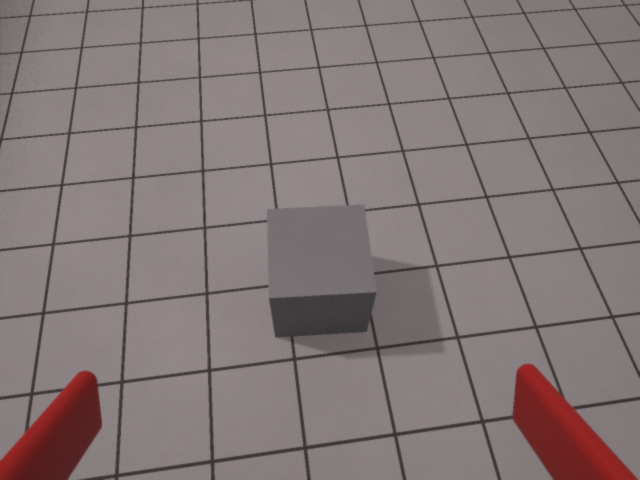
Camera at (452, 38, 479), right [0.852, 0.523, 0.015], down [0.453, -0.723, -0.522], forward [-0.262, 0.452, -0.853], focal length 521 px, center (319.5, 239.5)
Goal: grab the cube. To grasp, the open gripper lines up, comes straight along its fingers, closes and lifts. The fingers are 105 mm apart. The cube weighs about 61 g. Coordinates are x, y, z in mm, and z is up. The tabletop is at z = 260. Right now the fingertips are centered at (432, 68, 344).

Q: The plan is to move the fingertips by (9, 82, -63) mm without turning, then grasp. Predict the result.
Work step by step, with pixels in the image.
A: Open fingertips: (306, 281) and (552, 278)
Their height above the table: 22 mm
Way in: a finger hits the cube at (295, 296).
Answer: A finger hits the cube on the way in.
